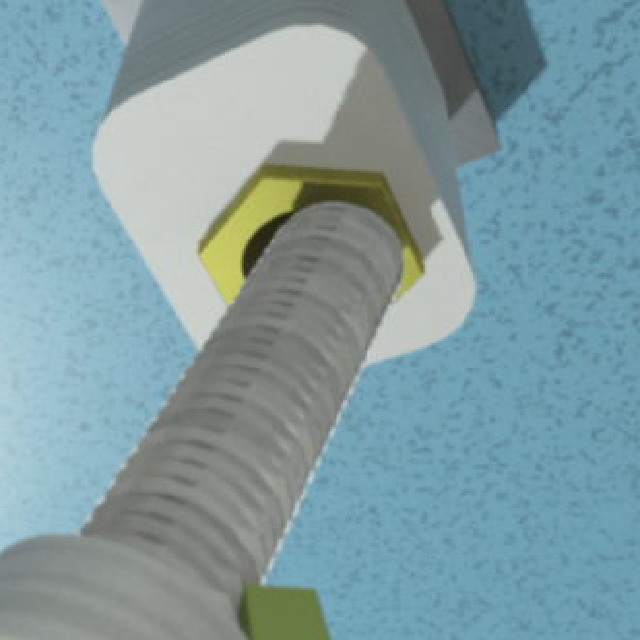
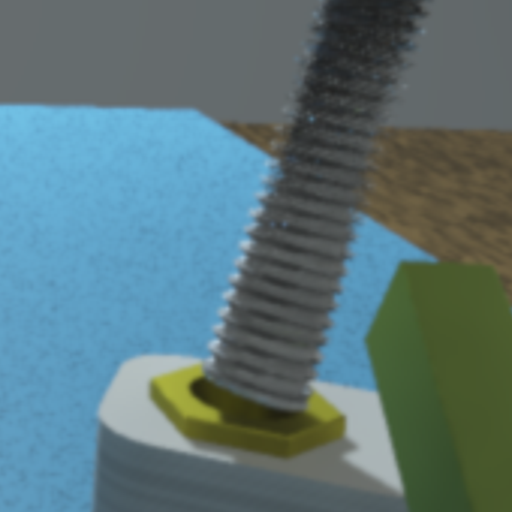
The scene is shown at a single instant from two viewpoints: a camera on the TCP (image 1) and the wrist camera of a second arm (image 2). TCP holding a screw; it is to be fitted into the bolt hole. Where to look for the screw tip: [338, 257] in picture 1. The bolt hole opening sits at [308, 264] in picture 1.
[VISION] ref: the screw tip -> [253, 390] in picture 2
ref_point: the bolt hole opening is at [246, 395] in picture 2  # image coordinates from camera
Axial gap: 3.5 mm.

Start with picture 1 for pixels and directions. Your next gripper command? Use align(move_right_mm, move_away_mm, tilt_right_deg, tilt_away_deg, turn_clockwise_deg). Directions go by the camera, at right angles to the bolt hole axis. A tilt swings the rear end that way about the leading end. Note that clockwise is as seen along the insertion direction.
align(-4.5, 3.6, 14, 6, 0)
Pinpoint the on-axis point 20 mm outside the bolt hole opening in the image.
[305, 341]
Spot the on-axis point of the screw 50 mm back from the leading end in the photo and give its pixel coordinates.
[235, 442]
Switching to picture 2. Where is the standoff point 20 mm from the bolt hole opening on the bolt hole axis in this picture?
[255, 291]
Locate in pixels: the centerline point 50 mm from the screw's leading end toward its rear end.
[334, 125]
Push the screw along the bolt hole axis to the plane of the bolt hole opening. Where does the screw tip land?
[251, 408]
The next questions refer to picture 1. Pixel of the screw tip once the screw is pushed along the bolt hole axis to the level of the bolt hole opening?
[338, 245]
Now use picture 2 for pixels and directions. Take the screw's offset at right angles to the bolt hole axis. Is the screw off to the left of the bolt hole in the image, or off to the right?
It's off to the right.
